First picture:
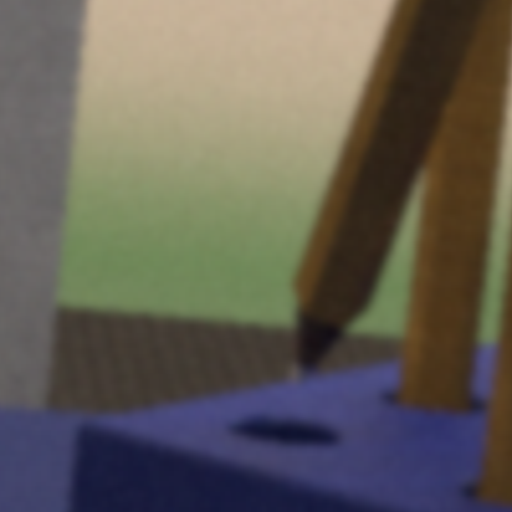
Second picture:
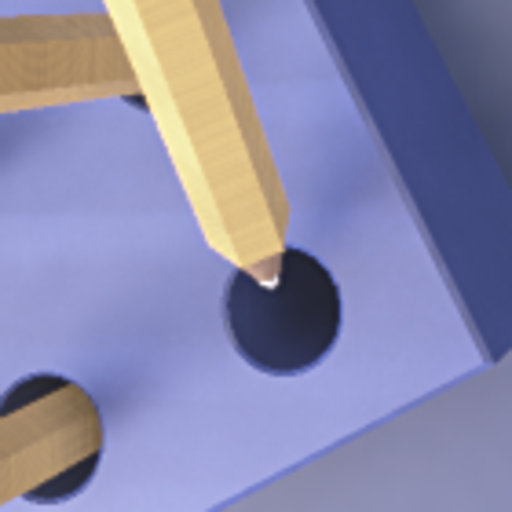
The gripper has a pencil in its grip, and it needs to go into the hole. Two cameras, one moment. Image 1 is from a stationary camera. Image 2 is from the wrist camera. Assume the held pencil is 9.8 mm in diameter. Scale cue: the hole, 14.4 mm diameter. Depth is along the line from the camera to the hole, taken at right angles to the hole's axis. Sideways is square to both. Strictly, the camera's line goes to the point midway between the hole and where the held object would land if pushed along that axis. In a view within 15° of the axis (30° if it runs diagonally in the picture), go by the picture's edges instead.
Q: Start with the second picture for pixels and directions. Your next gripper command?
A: Swing the pencil's tail end 26.1° down in the image and 21.1° away from the camera, pivoting on its leading end. Shift the pencil 3.1 mm down in the image and 2.7 mm away from the camera. Then guide it straight in.
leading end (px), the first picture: (298, 382)
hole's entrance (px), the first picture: (284, 430)
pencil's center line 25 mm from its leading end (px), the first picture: (352, 238)
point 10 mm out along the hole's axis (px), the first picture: (293, 352)
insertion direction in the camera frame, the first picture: [-0.11, 0.98, 0.19]
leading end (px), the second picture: (271, 283)
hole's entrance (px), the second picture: (282, 309)
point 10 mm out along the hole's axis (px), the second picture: (255, 323)
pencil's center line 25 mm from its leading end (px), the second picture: (233, 182)
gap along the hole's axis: 7.1 mm
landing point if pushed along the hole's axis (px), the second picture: (290, 274)
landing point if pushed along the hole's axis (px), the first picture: (292, 438)
